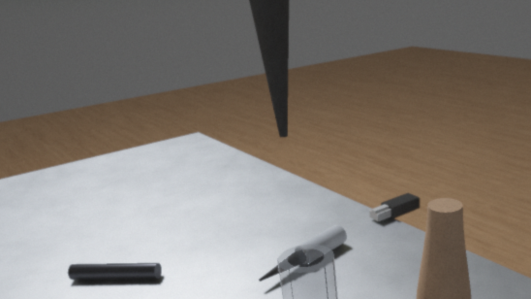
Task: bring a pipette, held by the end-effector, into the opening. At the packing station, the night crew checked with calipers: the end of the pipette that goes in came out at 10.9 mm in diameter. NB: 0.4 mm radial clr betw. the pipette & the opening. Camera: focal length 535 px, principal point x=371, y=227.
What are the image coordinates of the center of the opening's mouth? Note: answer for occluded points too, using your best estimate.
x=305, y=257

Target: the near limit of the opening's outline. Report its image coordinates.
x=307, y=266

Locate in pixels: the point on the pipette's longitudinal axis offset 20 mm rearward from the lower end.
x=275, y=61

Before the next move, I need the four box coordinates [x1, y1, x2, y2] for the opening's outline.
[287, 248, 324, 267]

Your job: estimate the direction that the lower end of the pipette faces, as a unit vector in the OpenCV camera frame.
[0.03, 0.89, 0.46]

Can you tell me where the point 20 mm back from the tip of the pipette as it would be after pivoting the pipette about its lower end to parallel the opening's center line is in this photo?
x=274, y=61

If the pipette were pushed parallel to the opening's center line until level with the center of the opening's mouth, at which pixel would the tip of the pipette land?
x=299, y=265

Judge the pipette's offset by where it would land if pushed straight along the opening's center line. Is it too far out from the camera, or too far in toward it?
Too far in toward the camera, 4.7 mm.

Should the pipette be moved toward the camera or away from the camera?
away from the camera
